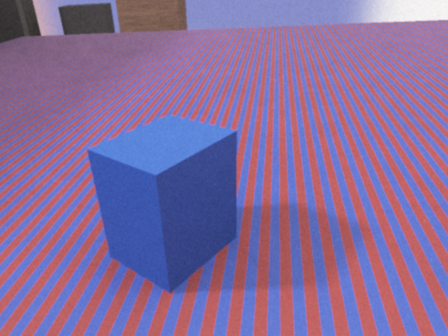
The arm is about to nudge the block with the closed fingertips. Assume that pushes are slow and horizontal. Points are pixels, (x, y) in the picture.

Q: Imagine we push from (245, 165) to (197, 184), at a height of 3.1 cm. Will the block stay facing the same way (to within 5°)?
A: Yes.

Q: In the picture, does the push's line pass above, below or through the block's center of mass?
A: Through it

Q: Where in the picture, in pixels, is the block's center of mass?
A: (169, 197)

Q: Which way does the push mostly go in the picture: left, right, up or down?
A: left
